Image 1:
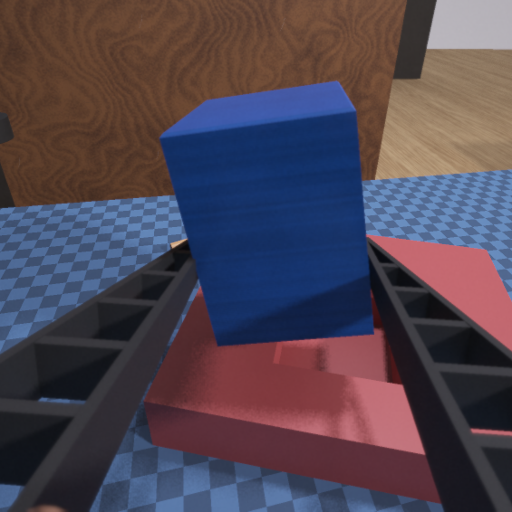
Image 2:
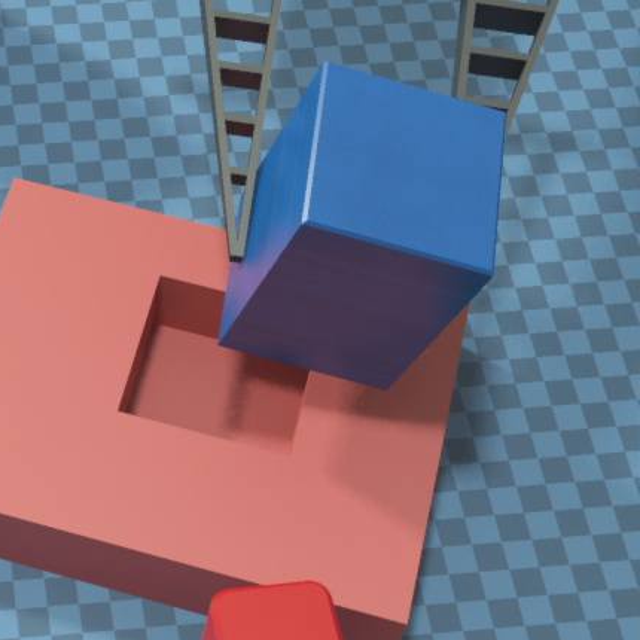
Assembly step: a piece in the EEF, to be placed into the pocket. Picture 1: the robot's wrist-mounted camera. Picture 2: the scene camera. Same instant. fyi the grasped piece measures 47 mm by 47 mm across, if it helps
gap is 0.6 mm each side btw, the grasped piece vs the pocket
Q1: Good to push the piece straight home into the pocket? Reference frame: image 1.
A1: No. Tilt the piece's top 12 deg right and 5 deg closer to the camera, pivoting on its lower end. Roll it 6 deg clockwise, as seen from its top. Move the piece 0.0183 m right and 0.0129 m farther from the camera. Then push it straight in.
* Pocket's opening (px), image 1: [341, 321]
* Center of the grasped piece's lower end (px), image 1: [296, 292]
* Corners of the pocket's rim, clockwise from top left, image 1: [291, 273], [396, 288], [410, 386], [272, 363]
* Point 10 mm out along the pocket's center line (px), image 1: [344, 303]
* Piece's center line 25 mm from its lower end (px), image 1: [285, 231]
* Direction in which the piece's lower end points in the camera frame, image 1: [0.15, 0.92, 0.37]
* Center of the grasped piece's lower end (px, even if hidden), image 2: [311, 293]
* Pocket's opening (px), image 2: [223, 362]
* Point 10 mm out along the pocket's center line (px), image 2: [227, 342]
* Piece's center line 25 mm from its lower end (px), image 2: [344, 249]
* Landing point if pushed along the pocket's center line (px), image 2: [297, 343]
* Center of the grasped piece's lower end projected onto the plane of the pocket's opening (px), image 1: [292, 339]

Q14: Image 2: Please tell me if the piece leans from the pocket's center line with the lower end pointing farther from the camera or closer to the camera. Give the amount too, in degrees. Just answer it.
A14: 5 deg farther

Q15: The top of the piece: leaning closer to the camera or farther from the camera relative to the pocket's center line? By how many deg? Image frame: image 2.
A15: 5 deg closer
